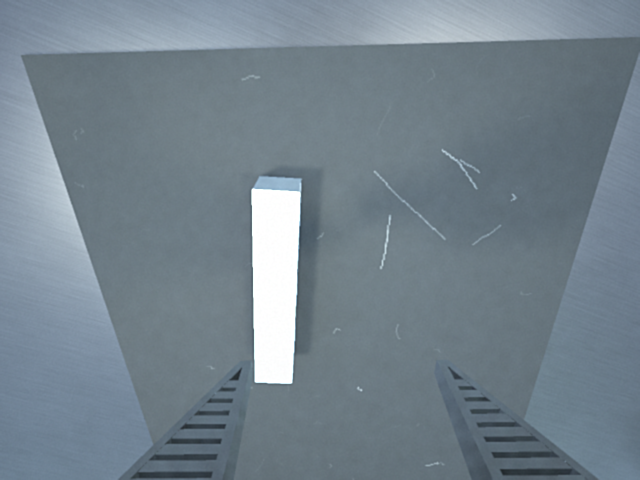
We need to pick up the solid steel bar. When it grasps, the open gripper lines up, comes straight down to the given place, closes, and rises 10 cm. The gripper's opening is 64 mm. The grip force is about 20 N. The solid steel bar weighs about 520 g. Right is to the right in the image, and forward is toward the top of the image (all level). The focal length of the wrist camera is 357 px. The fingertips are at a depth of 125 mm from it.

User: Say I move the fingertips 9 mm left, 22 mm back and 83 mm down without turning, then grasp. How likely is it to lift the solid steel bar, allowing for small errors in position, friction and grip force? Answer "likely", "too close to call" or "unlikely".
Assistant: unlikely

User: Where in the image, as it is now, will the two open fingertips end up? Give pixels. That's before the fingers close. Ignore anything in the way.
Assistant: (263, 290) and (372, 290)

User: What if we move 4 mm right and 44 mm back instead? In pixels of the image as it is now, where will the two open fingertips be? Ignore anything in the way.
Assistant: (272, 450) and (430, 449)

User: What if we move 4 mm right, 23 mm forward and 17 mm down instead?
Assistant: (265, 284) and (439, 283)

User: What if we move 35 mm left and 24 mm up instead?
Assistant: (117, 430) and (340, 429)

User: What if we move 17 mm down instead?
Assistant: (259, 335) and (422, 334)

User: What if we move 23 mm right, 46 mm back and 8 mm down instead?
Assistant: (318, 435) and (468, 434)

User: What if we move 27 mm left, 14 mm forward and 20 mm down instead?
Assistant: (187, 301) and (355, 301)

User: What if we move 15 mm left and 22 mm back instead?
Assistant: (216, 412) and (386, 411)
